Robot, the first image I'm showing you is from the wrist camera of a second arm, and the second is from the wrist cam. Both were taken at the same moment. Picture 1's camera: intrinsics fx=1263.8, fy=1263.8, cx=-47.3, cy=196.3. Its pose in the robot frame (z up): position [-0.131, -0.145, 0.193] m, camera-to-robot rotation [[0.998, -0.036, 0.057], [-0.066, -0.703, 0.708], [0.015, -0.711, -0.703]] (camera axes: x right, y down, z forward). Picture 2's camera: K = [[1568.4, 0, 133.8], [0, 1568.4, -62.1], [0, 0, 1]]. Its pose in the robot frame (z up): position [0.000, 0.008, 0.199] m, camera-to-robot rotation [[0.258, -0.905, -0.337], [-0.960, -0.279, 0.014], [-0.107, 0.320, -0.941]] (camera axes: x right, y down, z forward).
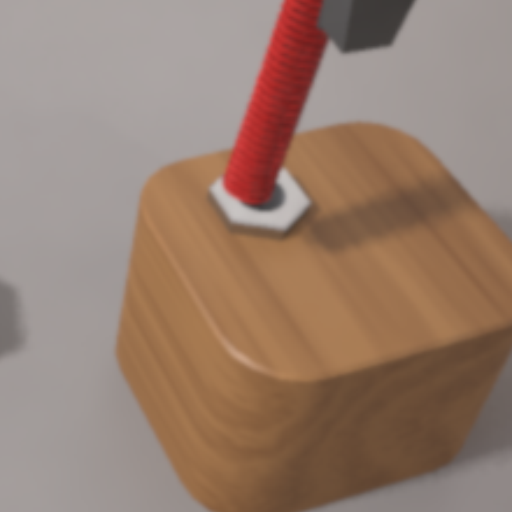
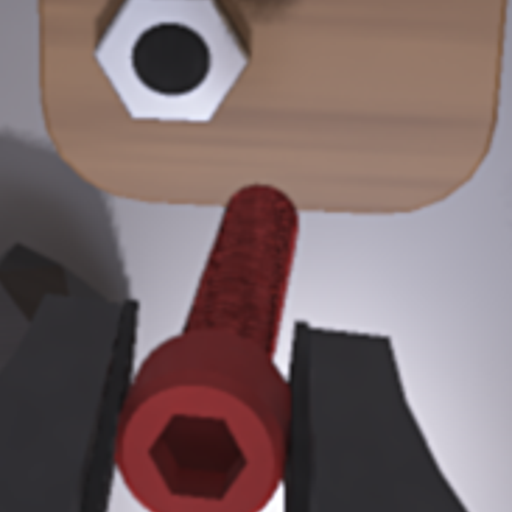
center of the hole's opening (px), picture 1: (260, 193)
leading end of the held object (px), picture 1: (246, 188)
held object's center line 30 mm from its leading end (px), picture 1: (306, 19)
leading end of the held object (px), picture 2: (261, 219)
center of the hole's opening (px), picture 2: (170, 59)
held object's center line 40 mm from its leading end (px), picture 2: (212, 400)
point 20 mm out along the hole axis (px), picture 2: (153, 141)
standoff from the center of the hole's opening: 14 mm
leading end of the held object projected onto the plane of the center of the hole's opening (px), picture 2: (265, 156)
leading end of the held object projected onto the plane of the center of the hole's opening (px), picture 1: (230, 251)
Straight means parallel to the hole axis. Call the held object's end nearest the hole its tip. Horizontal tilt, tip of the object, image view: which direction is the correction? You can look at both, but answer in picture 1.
Right
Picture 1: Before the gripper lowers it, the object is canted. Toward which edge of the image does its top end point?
Right
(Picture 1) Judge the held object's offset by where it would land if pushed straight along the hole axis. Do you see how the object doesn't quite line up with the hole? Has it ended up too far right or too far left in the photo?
It's ended up too far left.
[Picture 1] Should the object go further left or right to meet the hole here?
right
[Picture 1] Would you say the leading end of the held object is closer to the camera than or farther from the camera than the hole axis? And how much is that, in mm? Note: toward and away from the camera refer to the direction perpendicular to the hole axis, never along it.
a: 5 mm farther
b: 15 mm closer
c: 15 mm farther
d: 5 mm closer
b
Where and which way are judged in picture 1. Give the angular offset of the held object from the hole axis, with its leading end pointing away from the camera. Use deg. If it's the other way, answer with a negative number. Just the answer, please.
-8
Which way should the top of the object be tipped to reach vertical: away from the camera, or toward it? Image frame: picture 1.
toward
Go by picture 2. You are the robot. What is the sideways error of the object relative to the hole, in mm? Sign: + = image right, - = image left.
+12 mm
